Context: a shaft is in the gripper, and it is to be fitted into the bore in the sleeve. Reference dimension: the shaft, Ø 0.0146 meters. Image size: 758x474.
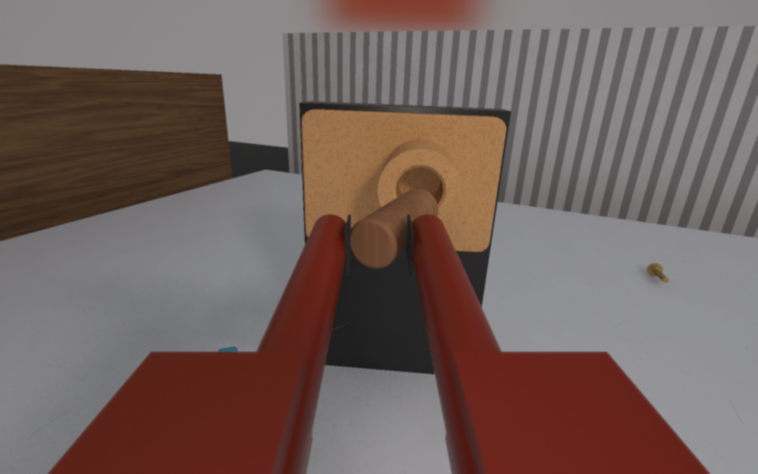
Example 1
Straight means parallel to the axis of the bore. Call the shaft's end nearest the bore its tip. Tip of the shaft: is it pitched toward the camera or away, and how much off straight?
Away, 2.5°
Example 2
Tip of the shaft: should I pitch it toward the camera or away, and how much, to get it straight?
Toward, 2.5°
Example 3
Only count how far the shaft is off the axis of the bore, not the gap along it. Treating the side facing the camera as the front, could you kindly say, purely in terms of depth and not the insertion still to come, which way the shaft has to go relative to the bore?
Toward the front
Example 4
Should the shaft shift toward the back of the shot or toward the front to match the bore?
Toward the front
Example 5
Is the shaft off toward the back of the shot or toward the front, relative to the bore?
Toward the back
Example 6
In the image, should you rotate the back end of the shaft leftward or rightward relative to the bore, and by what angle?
Rightward, 19.7°
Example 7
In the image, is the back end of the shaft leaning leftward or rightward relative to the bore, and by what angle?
Leftward, 19.7°
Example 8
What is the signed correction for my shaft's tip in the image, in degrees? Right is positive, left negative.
-19.7°
